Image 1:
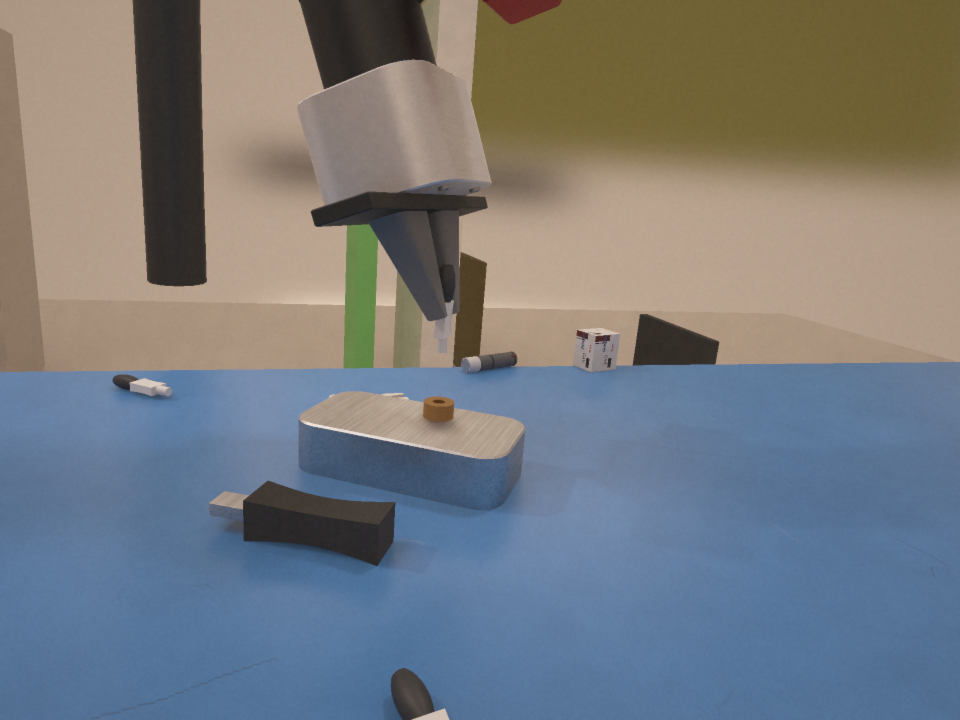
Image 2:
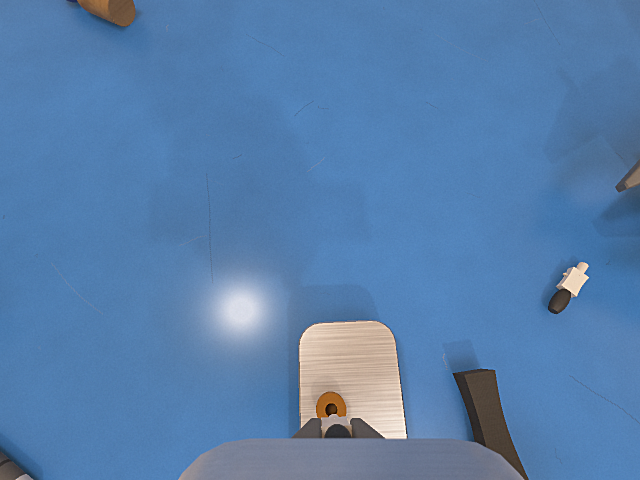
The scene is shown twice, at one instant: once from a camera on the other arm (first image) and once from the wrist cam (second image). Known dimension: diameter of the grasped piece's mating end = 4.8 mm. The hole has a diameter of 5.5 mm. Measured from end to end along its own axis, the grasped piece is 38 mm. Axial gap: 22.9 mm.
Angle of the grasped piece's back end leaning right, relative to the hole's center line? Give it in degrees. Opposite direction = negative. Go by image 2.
0
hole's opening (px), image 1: (439, 401)
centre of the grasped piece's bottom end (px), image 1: (441, 351)
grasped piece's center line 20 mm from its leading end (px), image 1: (444, 306)
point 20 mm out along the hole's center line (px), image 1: (441, 358)
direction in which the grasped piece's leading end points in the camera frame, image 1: [-0.08, 0.96, 0.25]
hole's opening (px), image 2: (331, 410)
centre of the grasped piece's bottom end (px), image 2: (333, 420)
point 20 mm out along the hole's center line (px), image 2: (333, 418)
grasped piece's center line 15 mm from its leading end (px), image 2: (335, 429)
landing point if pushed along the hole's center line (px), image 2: (331, 410)
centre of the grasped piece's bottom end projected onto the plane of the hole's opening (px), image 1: (438, 401)
